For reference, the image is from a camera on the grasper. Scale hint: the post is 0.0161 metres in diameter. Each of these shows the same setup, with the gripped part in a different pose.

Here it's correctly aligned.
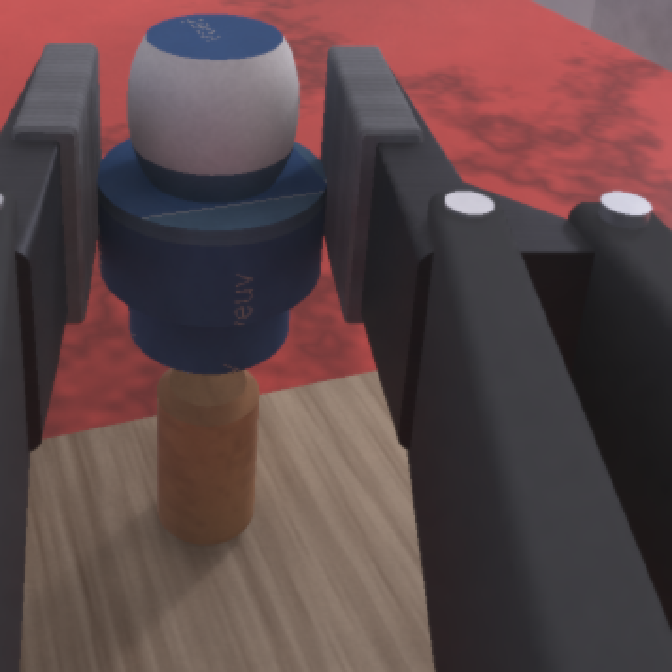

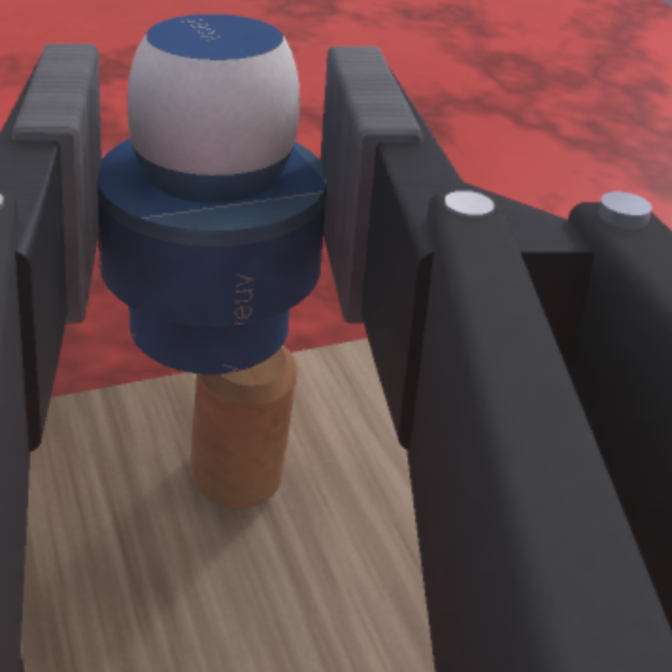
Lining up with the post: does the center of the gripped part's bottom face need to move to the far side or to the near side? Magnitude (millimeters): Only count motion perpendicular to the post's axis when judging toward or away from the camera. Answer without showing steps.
3.8 mm to the far side

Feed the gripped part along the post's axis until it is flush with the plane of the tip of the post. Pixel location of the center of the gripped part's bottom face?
[205, 370]

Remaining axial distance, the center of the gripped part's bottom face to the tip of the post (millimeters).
9.5 mm

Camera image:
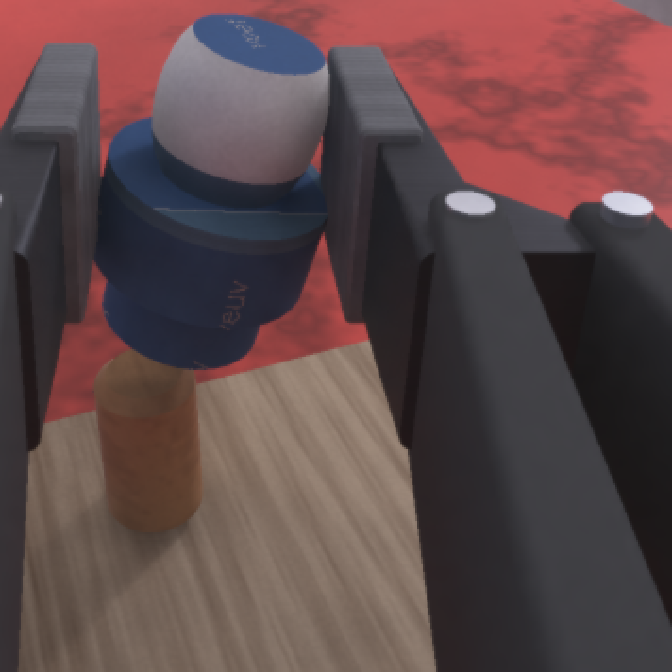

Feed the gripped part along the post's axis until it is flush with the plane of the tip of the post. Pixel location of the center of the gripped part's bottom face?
[183, 369]

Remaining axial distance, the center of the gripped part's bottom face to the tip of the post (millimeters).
10.4 mm

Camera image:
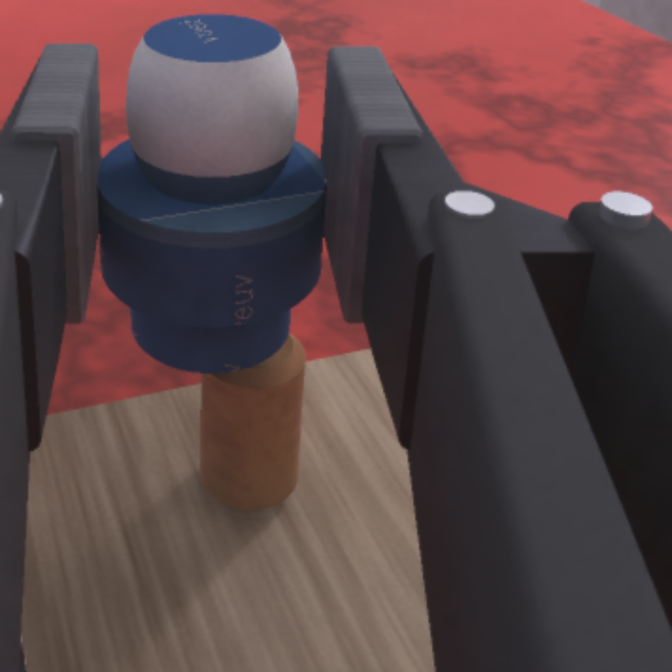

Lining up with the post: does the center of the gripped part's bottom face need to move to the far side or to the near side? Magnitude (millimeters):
0.3 mm to the far side

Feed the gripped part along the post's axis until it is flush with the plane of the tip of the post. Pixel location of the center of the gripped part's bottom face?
[210, 343]

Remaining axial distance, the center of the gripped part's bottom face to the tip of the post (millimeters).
3.8 mm

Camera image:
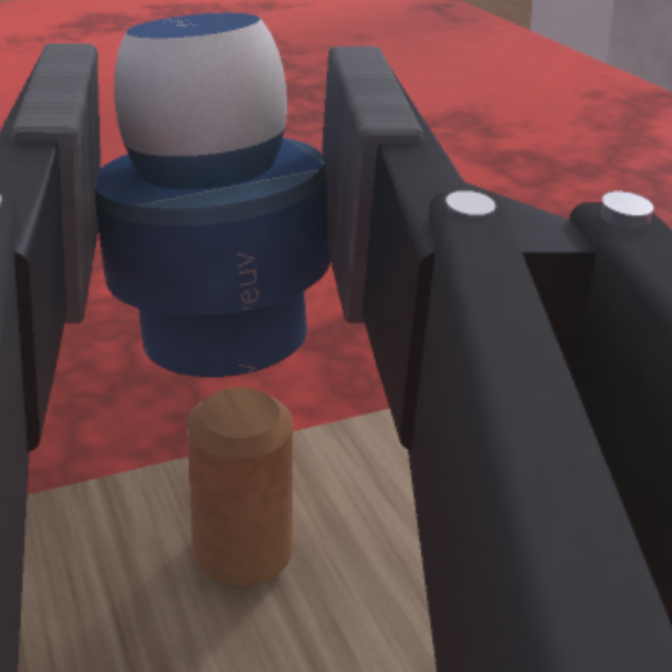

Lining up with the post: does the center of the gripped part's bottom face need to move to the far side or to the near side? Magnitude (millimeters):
0.4 mm to the far side

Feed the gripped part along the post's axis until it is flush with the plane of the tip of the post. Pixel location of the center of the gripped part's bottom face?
[226, 413]

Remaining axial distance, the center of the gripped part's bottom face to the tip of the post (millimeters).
13.6 mm

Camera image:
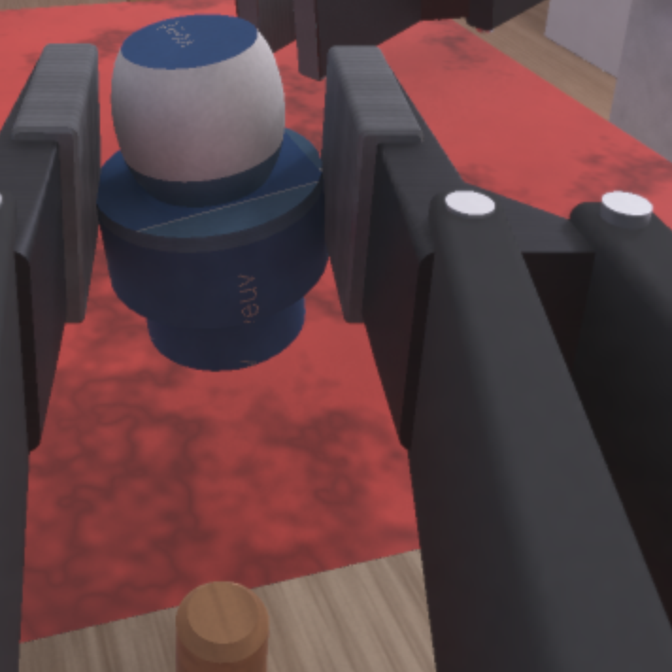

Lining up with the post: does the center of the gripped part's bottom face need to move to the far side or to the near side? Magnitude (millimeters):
4.6 mm to the near side

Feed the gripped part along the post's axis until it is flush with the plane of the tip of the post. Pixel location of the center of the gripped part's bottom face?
[219, 589]

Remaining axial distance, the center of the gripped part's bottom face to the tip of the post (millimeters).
56.9 mm
